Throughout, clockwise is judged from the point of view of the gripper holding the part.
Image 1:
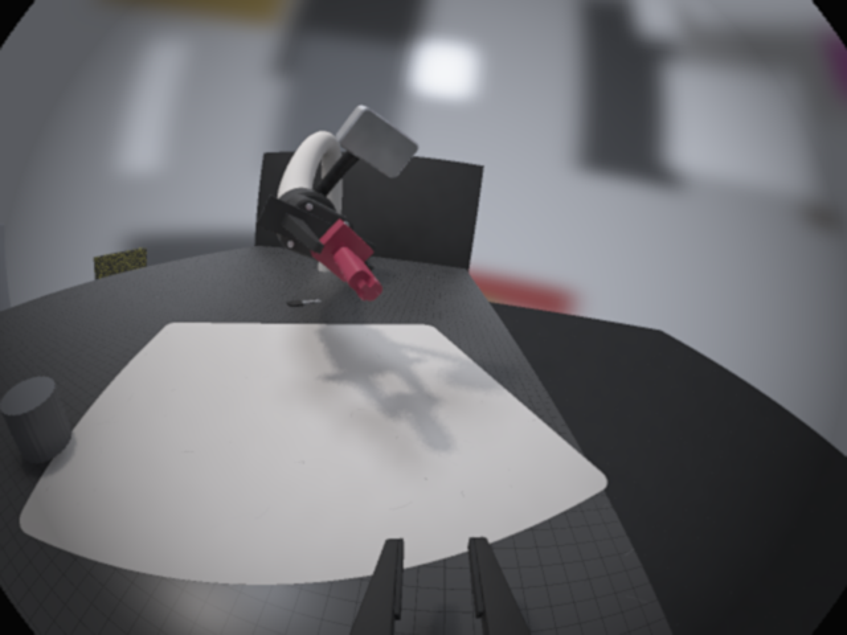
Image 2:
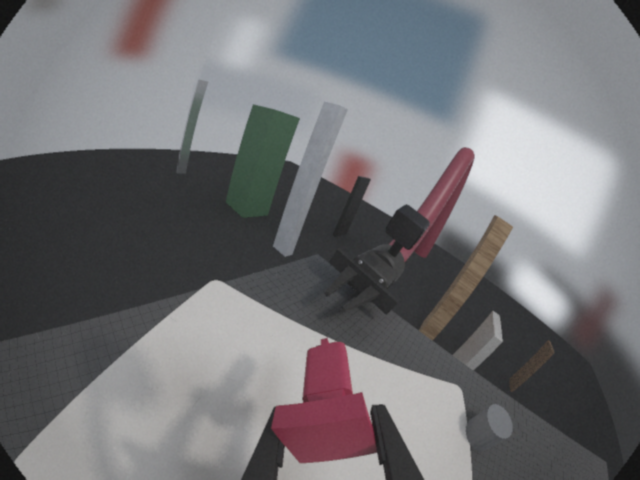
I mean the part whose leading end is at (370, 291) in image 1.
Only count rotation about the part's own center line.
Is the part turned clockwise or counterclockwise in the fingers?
Counterclockwise
